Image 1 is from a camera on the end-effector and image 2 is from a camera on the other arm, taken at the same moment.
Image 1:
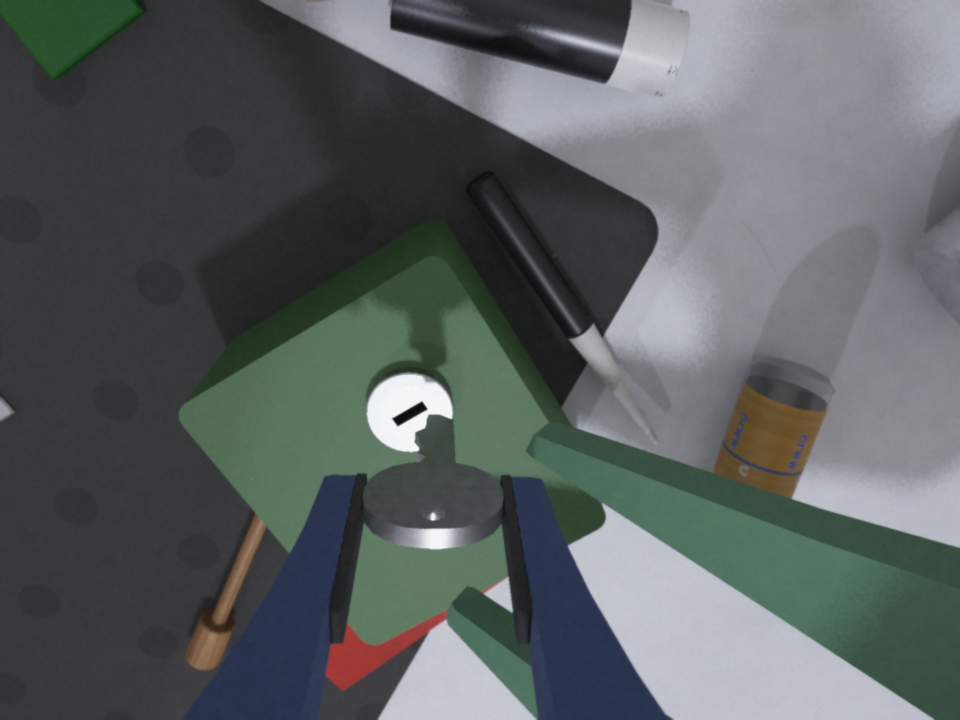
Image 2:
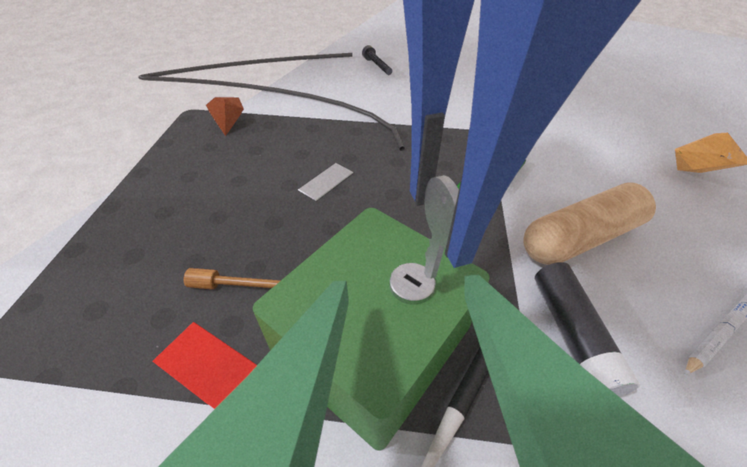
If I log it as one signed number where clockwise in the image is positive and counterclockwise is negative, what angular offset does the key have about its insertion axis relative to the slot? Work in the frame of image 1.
33°
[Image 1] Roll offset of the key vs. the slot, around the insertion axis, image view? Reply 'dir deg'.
cw 33
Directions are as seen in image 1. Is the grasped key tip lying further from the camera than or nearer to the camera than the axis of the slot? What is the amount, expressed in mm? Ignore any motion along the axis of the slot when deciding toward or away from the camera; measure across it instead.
nearer, 3.9 mm
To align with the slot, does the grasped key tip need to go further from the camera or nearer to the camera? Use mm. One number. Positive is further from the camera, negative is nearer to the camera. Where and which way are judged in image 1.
+3.9
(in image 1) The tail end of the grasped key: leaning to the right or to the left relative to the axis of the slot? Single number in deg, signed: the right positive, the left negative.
0
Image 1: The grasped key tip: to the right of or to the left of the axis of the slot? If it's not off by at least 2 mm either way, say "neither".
right
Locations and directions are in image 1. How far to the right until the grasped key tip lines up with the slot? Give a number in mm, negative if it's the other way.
-5.6
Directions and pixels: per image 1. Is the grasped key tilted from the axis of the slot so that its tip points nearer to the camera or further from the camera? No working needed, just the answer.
further
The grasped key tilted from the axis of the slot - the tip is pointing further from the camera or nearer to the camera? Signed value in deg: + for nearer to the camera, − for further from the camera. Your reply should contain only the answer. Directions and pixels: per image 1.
-2
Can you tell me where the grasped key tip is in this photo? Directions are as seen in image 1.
(434, 419)
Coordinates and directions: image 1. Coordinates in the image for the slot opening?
(409, 413)
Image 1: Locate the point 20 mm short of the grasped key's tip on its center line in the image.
(433, 459)
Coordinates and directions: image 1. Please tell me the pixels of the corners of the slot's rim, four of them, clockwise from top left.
(390, 418), (422, 400), (428, 409), (397, 427)
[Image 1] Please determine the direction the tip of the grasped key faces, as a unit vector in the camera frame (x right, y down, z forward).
[-0.05, -0.32, 0.94]
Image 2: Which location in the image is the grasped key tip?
(428, 274)
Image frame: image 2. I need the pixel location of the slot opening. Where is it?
(412, 280)
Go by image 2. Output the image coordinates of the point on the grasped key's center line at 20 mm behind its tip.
(435, 243)
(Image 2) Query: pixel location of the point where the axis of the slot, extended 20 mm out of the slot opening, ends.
(416, 252)
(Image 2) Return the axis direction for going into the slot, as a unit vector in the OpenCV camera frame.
[-0.01, 0.67, 0.74]
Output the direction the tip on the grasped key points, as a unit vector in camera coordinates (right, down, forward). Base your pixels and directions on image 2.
[-0.05, 0.67, 0.74]
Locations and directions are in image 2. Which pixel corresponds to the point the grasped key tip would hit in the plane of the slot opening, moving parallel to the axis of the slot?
(425, 288)
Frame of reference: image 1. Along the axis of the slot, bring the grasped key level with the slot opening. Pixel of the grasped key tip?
(434, 399)
